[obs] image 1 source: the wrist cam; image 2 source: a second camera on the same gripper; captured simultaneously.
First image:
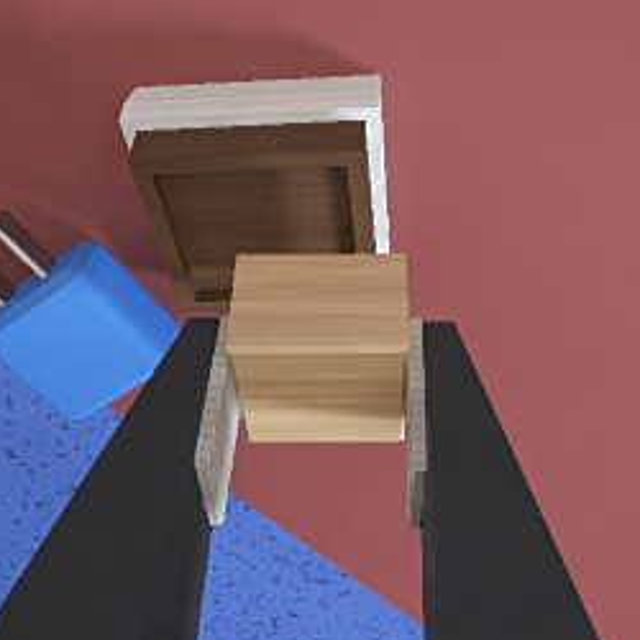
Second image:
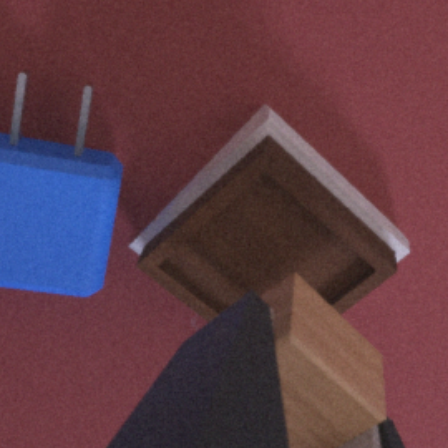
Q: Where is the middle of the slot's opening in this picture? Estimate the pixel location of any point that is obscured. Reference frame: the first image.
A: [263, 240]

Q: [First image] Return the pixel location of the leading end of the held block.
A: [324, 304]

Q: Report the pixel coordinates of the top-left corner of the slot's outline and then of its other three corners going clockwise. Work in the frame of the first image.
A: [151, 174], [346, 166], [361, 296], [194, 302]

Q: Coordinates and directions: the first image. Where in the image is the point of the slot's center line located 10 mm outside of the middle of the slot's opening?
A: [259, 278]

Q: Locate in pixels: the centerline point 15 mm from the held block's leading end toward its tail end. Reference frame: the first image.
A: [322, 370]

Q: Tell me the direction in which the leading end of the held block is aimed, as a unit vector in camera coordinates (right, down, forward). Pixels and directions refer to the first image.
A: [0.00, -0.78, 0.63]

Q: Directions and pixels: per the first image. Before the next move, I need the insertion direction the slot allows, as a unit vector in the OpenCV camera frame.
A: [0.02, -0.76, 0.65]

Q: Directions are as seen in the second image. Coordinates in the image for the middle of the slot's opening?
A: [267, 268]

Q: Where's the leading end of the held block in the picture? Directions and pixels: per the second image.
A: [289, 345]

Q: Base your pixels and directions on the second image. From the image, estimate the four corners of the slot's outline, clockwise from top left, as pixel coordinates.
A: [157, 266], [265, 170], [376, 271], [269, 354]

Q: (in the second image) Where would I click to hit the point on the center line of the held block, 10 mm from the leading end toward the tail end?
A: [286, 376]

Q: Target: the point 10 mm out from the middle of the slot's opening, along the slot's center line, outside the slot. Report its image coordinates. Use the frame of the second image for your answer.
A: [264, 294]

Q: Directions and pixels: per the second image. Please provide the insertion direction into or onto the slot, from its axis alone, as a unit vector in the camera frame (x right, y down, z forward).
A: [-0.03, -0.49, 0.87]

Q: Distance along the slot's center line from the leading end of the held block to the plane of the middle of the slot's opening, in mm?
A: 13.3 mm

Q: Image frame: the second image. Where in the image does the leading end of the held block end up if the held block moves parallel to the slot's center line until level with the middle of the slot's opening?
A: [292, 309]

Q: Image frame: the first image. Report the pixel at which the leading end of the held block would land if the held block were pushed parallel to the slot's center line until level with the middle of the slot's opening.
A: [327, 252]

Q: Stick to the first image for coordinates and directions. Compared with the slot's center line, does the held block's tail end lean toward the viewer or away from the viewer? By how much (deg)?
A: Away, 1 deg

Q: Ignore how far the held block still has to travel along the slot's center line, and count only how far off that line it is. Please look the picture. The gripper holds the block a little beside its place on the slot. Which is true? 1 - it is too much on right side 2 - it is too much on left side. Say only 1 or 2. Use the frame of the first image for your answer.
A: 1

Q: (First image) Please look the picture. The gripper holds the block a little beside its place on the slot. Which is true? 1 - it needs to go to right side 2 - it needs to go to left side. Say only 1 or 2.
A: 2

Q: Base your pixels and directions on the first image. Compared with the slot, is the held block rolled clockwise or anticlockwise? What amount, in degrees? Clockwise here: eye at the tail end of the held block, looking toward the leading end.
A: Clockwise, 4 deg

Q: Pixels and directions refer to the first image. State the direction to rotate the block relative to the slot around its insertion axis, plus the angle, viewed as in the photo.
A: counterclockwise, 4°

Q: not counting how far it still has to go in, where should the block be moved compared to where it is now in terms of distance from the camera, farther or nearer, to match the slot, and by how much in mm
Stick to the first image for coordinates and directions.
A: nearer, 1.7 mm

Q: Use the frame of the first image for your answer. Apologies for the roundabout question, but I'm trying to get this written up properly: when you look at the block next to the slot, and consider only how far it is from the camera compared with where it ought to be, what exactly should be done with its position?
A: Move it closer to the camera

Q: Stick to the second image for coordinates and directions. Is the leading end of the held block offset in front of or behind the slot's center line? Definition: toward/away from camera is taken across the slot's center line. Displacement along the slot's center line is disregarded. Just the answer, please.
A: Behind

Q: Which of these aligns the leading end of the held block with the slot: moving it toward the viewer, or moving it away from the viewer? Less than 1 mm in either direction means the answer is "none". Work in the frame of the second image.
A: Toward
